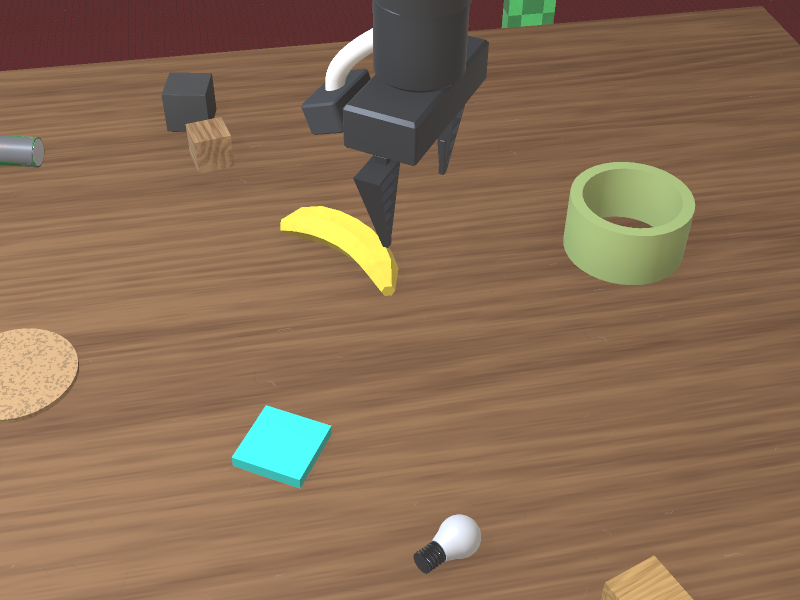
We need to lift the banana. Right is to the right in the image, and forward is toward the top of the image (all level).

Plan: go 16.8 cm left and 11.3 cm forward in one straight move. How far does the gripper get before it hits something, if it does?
All the way
